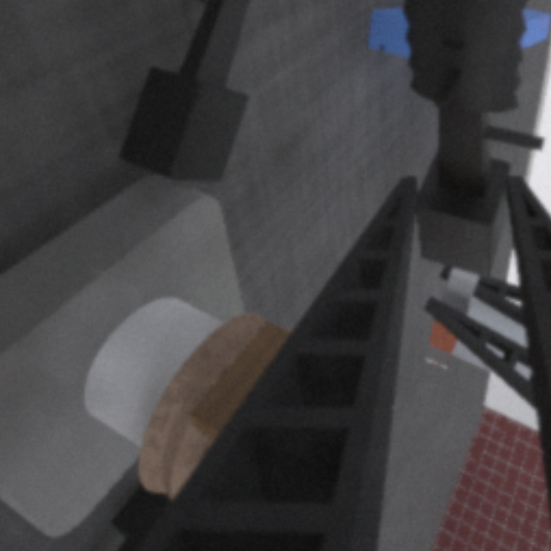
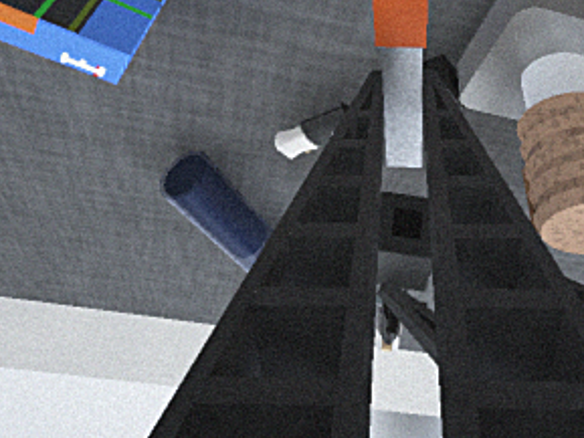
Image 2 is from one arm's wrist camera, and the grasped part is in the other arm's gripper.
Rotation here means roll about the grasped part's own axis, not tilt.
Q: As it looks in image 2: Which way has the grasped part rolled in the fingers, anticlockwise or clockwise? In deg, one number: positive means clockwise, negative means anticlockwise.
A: -18

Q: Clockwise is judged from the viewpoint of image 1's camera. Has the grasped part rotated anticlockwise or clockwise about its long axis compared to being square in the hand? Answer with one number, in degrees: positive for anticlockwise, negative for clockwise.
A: -18
